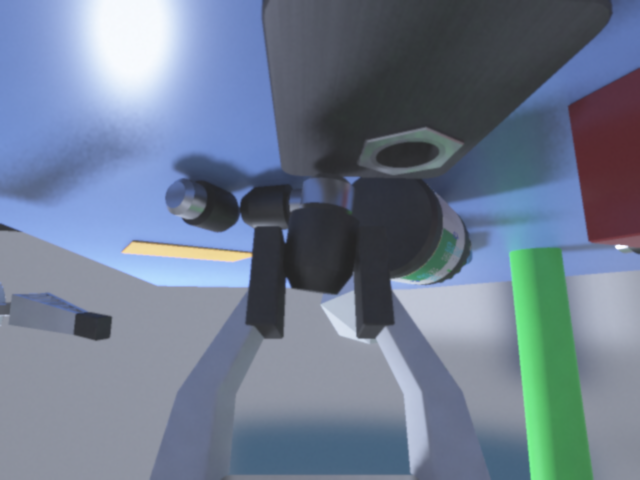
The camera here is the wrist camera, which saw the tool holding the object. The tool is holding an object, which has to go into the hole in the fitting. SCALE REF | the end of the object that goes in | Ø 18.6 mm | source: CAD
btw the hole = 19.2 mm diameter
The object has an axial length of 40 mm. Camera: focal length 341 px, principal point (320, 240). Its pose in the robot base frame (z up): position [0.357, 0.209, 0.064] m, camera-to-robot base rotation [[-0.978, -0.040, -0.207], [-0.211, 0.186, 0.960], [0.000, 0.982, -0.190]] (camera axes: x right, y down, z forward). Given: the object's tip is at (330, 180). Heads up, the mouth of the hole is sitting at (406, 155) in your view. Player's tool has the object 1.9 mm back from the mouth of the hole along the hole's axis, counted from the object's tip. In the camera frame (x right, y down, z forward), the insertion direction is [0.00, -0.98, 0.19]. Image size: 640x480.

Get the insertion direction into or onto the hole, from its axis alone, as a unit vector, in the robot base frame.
[0.00, 0.00, -1.00]

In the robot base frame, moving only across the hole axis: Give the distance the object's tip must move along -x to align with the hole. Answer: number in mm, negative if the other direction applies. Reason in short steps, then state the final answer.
Move right ≈ 25.3 mm, along [-0.94, -0.35, 0.00]
Move to the far side ≈ -12.6 mm, along [-0.35, 0.94, 0.00]
x: 25.3 × -0.94 + -12.6 × -0.35 = -19.4 mm
Final answer: 19.4

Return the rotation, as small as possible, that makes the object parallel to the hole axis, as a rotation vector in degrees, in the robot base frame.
[2, -8, 0]

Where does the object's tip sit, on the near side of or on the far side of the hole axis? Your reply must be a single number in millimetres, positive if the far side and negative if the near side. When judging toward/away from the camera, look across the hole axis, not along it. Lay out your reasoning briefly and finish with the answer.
Tip at (330, 180), hole at (406, 155)
Gap along the axis ≈ 1.9 mm
Pushed straight in, it lands at (330, 175)
Its miss has a component of 15.1 px to the far side
Scale that way ≈ 1.2 px/mm
Offset = 15.1 / 1.2 = 12.6 mm
Final answer: 12.6

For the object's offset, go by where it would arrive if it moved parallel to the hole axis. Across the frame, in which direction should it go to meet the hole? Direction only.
right

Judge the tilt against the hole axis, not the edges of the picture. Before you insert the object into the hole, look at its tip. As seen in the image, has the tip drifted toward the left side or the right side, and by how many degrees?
The right side, 8 degrees

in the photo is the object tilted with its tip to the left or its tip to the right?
right

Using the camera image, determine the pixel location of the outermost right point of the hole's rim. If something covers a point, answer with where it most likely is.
(439, 153)

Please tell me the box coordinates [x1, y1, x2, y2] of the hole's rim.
[375, 141, 439, 168]

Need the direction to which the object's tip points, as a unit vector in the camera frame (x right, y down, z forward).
[0.14, -0.97, 0.18]

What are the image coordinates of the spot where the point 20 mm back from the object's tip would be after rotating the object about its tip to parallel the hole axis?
(330, 235)
